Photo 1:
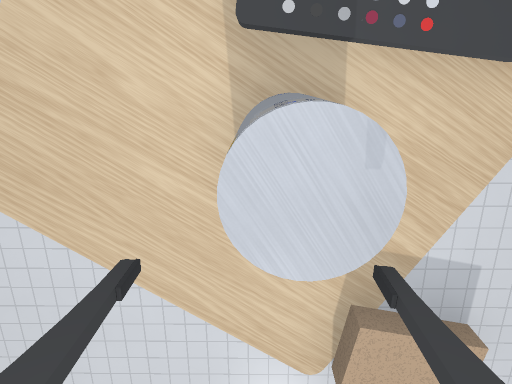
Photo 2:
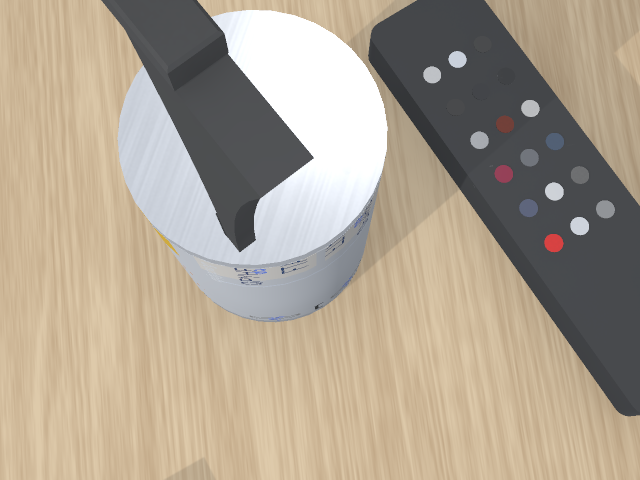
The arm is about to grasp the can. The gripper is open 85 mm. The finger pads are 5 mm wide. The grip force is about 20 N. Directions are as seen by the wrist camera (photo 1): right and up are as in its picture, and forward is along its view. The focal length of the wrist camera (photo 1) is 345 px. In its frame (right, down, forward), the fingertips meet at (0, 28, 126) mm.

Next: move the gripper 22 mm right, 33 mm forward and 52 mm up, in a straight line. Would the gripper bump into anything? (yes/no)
yes

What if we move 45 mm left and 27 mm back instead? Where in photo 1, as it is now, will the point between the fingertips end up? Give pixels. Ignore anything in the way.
(99, 288)
